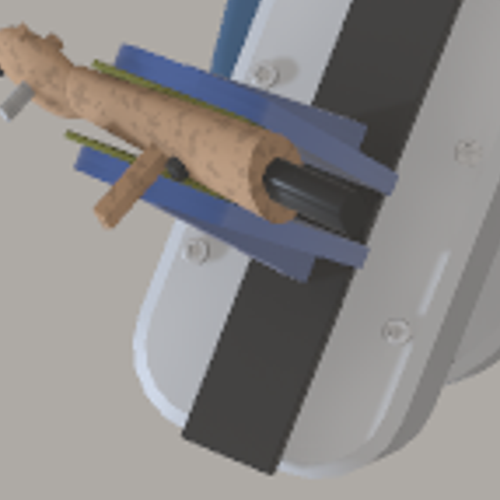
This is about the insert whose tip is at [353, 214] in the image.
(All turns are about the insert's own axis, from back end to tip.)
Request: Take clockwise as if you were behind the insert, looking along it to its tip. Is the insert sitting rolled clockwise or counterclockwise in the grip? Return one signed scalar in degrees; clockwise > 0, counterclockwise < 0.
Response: -28
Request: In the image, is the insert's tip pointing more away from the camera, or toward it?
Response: toward
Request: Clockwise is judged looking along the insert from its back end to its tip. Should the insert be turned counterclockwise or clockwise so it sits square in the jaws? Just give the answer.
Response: clockwise
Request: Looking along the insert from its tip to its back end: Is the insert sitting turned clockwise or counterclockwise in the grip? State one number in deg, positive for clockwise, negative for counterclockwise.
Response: 28
